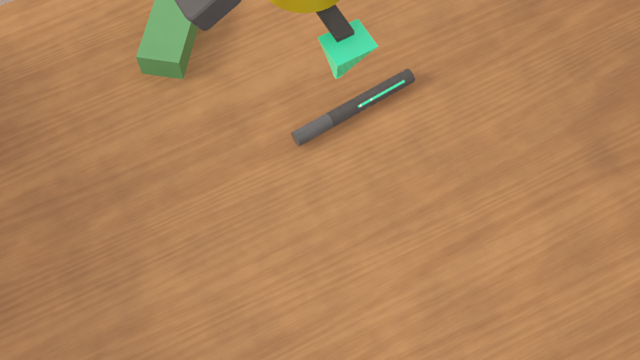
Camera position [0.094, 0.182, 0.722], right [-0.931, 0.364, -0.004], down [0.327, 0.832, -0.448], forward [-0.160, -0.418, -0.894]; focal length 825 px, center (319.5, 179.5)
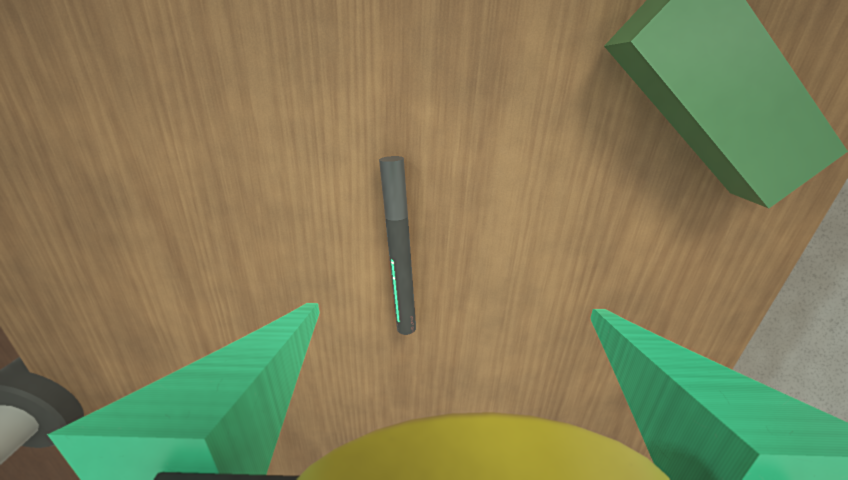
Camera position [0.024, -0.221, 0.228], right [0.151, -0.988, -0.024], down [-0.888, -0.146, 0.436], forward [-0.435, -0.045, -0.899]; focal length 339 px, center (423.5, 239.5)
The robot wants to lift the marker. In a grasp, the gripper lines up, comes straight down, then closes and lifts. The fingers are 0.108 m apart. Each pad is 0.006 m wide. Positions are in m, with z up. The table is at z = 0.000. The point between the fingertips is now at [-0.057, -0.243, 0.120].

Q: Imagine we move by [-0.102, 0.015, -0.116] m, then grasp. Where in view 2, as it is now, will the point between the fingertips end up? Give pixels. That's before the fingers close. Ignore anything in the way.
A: [405, 318]

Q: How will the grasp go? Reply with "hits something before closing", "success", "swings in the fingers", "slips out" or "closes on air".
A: success

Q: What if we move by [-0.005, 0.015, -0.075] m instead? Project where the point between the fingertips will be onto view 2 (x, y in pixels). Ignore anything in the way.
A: [420, 235]

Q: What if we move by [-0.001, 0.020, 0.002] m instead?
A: [403, 308]
